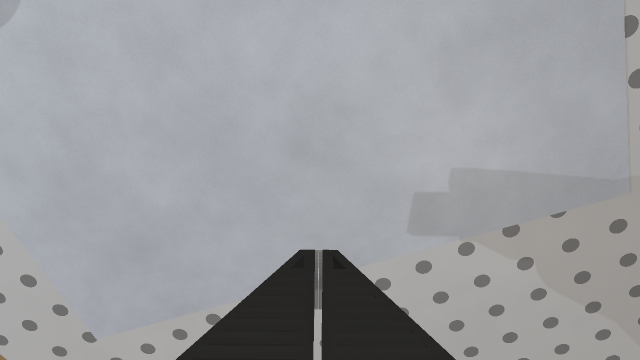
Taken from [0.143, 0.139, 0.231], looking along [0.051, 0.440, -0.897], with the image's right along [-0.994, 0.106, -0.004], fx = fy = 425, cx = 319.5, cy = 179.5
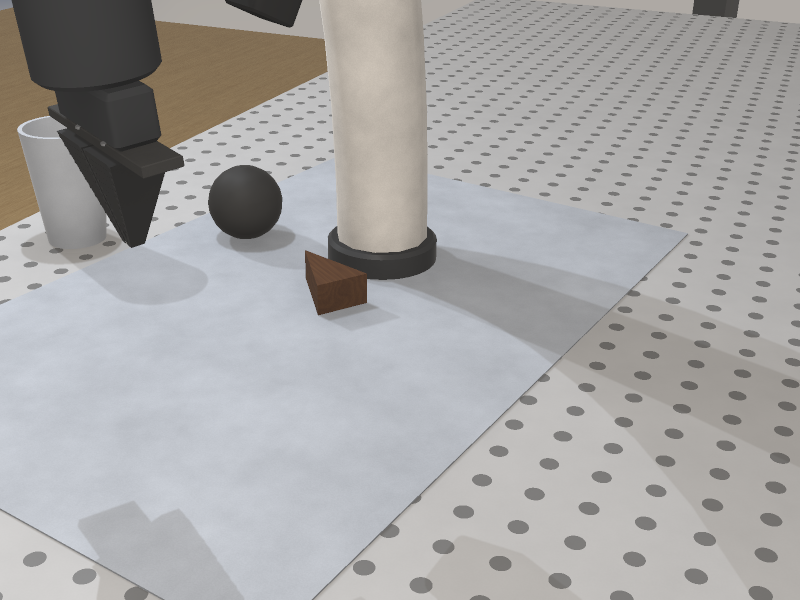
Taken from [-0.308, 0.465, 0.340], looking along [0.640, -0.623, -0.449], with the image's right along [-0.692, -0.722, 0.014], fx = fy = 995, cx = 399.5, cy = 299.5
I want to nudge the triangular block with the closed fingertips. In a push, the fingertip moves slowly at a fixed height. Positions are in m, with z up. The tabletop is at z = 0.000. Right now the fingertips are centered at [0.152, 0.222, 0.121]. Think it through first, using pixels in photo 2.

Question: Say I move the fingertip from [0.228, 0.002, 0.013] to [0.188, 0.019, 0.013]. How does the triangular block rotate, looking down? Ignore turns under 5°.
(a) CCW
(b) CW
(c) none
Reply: Center of mass: [329, 283]
Path: [347, 266] to [365, 289]
Looking along the push, its line passes 0.022 m left of the center of mass.
Pushing on the left turns it clockwise.
Answer: b
